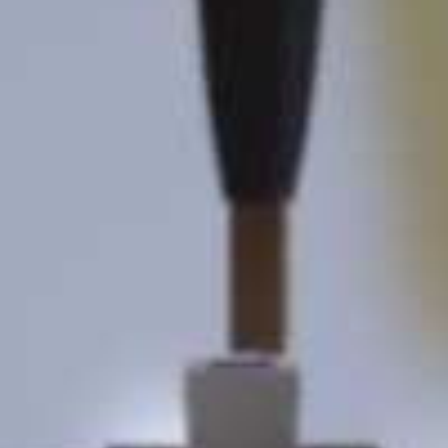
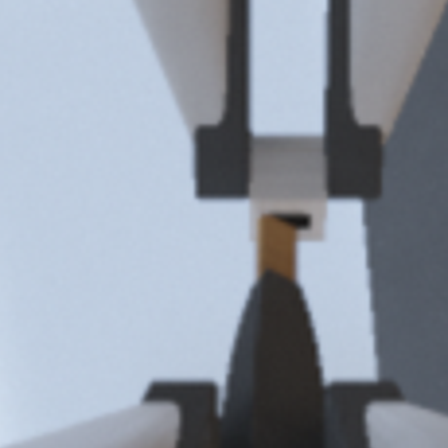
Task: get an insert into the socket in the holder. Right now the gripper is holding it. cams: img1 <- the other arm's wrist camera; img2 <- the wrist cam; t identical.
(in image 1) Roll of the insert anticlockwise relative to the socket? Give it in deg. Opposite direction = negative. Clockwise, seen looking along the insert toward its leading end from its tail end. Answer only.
-32
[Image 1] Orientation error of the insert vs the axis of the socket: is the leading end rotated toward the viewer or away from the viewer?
Toward
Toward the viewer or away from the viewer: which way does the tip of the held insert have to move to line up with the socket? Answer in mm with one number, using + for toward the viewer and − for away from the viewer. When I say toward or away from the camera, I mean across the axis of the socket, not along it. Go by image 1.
0
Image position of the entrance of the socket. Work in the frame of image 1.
[241, 363]
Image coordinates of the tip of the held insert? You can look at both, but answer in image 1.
[257, 353]
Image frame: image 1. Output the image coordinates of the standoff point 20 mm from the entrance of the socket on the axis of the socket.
[241, 183]
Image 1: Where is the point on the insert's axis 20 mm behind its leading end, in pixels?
[259, 172]
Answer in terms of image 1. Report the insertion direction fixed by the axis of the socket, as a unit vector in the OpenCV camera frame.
[0.00, 0.98, 0.19]
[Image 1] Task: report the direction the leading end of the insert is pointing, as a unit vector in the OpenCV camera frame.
[-0.01, 0.99, 0.14]
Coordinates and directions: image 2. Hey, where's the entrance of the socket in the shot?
[288, 221]
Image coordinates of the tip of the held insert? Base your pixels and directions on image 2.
[277, 225]
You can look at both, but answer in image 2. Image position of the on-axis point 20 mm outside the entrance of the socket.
[288, 290]
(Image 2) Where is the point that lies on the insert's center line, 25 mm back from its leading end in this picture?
[275, 320]
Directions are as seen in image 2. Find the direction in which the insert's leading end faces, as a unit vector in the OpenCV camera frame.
[0.02, -0.62, 0.79]
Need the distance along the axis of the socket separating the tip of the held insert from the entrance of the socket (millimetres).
1
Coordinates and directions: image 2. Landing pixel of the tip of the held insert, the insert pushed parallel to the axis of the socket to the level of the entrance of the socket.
[277, 221]
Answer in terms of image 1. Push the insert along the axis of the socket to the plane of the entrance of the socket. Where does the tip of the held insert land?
[257, 363]
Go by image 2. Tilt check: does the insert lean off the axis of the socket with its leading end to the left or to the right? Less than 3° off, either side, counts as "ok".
ok
